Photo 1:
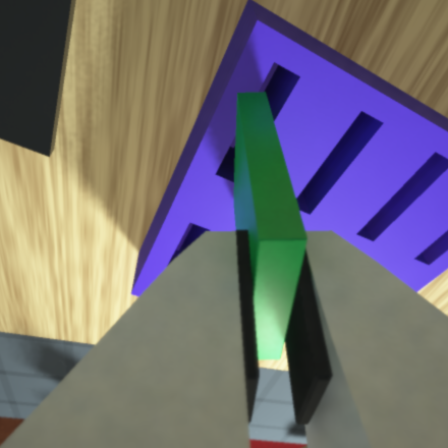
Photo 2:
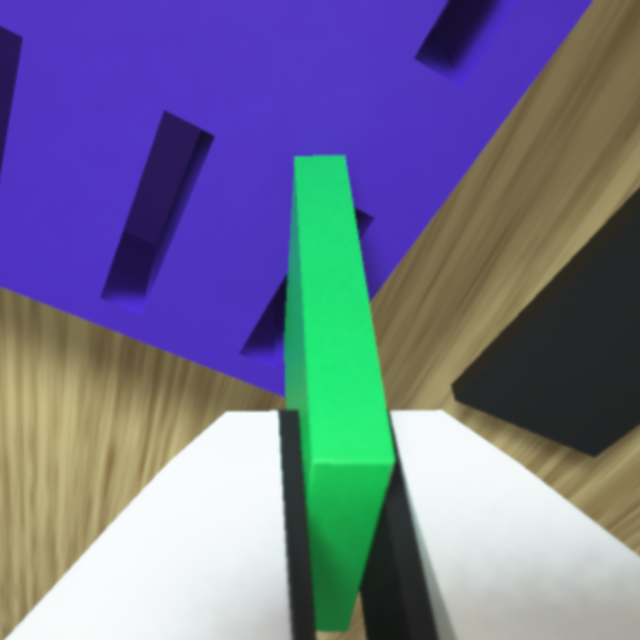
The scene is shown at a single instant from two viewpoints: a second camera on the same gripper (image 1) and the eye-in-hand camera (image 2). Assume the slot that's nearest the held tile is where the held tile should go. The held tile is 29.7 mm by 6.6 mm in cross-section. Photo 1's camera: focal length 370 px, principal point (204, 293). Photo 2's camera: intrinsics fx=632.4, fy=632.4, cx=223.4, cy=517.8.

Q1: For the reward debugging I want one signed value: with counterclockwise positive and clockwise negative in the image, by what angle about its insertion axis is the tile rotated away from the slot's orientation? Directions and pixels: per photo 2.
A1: 26°
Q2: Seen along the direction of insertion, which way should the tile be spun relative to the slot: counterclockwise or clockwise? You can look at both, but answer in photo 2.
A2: It should be spun clockwise.
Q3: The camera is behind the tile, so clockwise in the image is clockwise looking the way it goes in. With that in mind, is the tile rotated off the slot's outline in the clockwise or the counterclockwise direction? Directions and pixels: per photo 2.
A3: It's rotated off in the counterclockwise direction.
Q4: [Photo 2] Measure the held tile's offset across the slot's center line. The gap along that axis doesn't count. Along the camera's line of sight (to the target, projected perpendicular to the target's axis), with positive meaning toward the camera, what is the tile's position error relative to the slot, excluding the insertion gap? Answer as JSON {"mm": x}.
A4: {"mm": 6}
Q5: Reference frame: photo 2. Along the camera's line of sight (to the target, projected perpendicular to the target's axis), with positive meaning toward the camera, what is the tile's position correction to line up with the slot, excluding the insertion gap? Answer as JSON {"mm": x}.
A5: {"mm": -6}
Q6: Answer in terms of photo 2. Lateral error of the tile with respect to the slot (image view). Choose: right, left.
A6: Right
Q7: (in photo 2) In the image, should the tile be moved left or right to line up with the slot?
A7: Left
